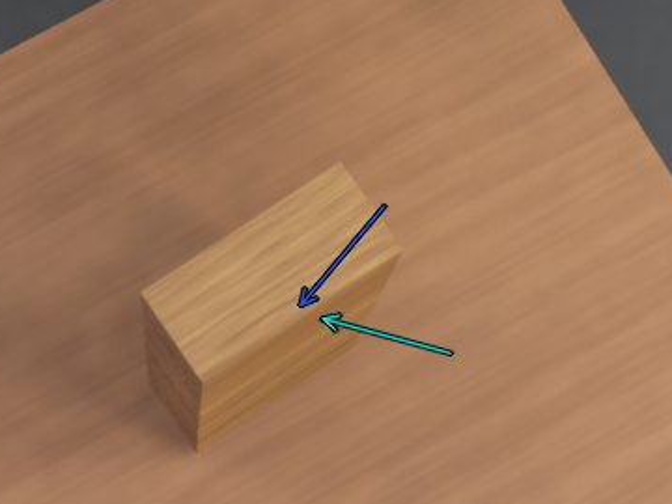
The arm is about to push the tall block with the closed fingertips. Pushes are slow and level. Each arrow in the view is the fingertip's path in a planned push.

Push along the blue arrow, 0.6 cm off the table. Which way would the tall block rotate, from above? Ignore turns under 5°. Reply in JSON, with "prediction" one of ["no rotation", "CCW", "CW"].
{"prediction": "no rotation"}
